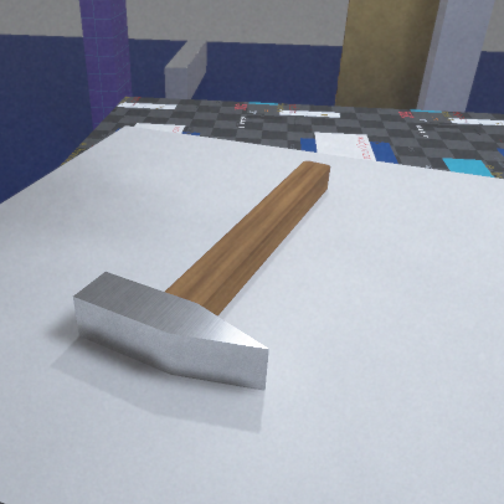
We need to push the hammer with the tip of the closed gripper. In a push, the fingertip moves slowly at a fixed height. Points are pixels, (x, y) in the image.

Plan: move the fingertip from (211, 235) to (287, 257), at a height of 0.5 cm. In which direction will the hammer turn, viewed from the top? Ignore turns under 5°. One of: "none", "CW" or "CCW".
CW
